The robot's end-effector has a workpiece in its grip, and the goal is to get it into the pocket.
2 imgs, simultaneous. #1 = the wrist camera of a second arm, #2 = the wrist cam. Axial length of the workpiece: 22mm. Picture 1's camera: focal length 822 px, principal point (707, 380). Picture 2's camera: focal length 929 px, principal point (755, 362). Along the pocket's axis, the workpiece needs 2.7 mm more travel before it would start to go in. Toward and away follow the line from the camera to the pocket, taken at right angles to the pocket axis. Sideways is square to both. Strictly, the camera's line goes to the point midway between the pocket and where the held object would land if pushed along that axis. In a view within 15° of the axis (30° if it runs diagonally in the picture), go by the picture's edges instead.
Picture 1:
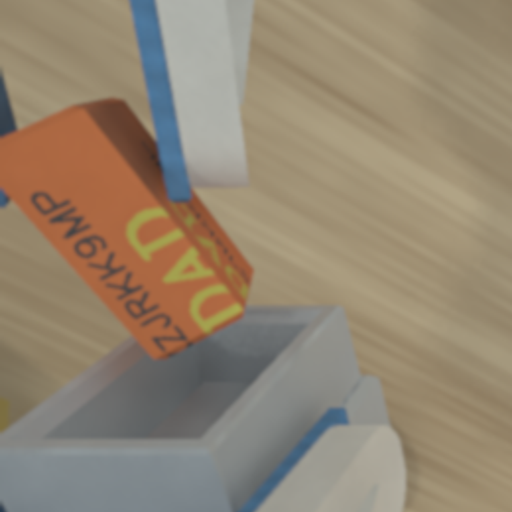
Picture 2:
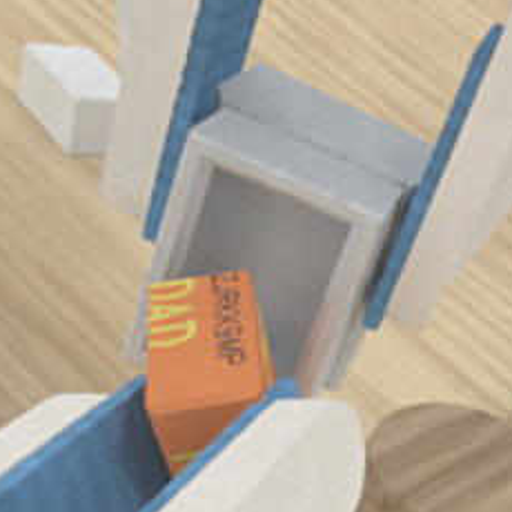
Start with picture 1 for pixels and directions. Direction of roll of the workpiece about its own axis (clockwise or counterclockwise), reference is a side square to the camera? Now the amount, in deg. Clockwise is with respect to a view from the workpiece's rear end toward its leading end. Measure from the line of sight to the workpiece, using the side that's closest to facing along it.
Clockwise, 13°
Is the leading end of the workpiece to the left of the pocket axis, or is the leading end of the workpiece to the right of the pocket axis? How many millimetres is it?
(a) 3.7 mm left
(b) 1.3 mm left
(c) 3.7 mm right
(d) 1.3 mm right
c
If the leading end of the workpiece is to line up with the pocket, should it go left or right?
Left
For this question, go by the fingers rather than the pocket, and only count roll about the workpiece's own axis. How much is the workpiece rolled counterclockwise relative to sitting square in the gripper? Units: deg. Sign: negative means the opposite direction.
-6
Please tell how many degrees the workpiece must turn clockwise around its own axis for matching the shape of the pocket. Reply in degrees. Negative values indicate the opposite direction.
26
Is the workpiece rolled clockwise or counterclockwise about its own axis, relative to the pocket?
Counterclockwise
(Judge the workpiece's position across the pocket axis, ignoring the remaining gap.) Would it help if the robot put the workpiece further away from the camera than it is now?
No
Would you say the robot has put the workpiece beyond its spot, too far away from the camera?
Yes
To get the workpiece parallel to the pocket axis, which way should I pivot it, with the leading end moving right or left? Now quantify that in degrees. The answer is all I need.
Left, 19°
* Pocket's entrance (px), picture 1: (186, 366)
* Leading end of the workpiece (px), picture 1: (213, 315)
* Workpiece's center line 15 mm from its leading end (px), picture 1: (107, 185)
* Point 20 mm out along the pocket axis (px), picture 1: (113, 165)
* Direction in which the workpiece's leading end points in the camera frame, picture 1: [0.38, 0.78, 0.49]
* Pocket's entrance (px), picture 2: (249, 290)
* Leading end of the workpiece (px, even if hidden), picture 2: (221, 345)
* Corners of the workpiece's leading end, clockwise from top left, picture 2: (158, 284), (242, 273), (276, 397), (201, 411)
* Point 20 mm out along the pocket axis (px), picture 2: (167, 384)
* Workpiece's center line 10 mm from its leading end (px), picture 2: (225, 400)
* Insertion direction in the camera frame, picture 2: [-0.10, -0.49, 0.86]
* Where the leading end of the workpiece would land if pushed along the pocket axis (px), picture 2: (230, 333)
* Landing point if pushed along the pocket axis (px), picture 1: (220, 338)
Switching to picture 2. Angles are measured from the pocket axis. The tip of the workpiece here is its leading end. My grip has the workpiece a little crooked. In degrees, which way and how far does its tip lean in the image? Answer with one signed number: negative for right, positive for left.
21°
